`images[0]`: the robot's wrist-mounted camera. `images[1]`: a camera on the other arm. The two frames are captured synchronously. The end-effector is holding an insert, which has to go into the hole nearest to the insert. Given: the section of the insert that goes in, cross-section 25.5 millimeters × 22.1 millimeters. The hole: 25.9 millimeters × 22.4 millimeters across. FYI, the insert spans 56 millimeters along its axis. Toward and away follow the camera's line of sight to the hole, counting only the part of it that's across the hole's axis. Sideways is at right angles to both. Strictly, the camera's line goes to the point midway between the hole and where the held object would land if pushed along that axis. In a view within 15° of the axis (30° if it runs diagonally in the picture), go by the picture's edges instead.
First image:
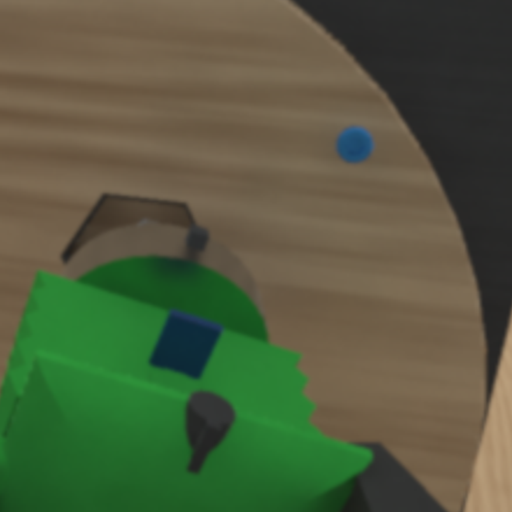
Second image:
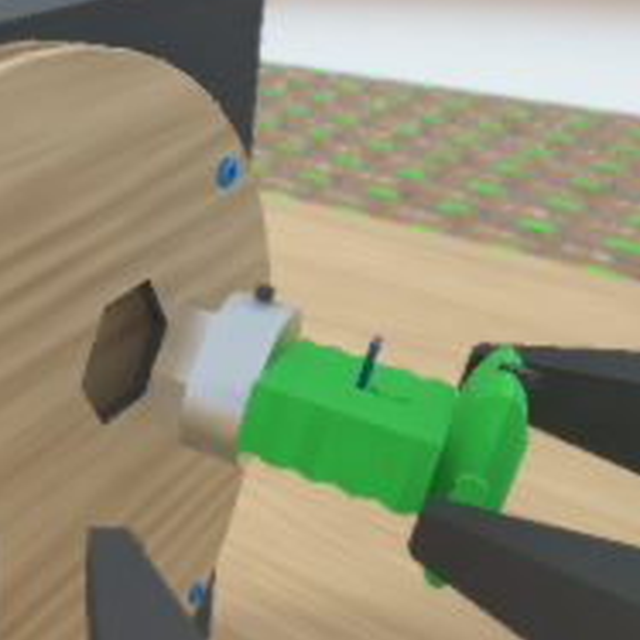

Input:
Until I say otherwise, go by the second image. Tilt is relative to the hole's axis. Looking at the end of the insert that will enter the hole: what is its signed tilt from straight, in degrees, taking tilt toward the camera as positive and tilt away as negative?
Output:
12°
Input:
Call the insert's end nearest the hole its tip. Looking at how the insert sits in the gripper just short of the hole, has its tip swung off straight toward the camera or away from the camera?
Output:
Its tip has swung 12° toward the camera.
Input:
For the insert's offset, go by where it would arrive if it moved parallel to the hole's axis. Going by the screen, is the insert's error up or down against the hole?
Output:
The error is up on the screen.
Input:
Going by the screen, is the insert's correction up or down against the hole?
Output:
The correction is down on the screen.
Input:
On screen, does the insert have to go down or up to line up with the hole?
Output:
Down
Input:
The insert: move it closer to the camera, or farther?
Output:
Closer
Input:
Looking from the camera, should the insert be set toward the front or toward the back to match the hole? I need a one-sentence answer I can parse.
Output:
It should be set toward the front.
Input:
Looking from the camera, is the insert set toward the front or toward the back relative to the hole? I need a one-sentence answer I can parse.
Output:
It is set toward the back.
